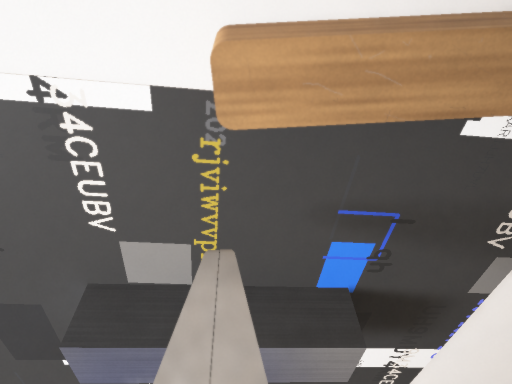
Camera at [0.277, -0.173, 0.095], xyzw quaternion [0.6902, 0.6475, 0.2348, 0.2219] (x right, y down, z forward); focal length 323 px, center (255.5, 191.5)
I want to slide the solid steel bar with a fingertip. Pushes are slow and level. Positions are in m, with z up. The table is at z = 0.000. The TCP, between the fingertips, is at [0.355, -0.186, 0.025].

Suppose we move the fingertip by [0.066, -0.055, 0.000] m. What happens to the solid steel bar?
It slides, and turns counterclockwise by about 20° (seen from above).
